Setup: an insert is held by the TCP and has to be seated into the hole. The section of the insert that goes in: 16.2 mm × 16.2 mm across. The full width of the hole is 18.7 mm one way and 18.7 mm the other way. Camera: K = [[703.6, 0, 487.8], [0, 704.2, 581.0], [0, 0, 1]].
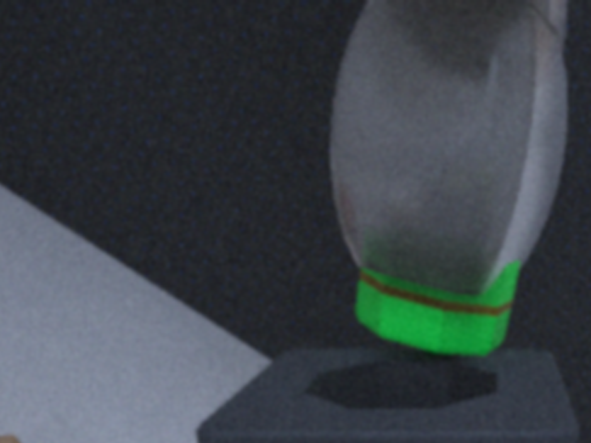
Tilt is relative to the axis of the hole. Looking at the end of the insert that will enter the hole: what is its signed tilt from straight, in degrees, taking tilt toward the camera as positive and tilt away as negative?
-2.5°
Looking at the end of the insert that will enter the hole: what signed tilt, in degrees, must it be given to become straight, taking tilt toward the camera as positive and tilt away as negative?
2.5°
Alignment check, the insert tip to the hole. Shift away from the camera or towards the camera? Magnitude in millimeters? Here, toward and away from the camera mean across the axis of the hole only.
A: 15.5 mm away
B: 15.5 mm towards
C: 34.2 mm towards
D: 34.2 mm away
B
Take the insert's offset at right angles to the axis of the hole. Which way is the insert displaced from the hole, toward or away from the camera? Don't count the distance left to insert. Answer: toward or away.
away
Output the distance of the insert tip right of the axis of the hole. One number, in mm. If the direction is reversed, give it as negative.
3.1
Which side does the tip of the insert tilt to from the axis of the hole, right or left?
Left
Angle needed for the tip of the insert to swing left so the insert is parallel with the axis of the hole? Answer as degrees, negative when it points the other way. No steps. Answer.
-11.7
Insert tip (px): x=430, y=333
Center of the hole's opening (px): x=404, y=382
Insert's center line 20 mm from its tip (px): x=462, y=137
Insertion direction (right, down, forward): [0.00, 0.87, 0.50]
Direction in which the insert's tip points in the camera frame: [-0.21, 0.84, 0.51]
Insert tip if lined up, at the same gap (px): x=403, y=363
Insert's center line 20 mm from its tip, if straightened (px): x=422, y=132
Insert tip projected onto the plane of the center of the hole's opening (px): x=430, y=348
